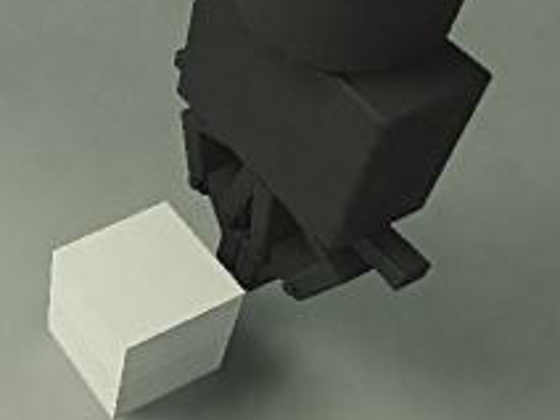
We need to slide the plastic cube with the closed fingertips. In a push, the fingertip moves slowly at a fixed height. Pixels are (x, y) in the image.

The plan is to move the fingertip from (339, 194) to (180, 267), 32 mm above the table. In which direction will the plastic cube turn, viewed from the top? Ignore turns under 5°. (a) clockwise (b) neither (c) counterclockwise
b

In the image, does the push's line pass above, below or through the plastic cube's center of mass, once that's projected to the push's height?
Through it

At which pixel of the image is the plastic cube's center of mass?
(139, 311)
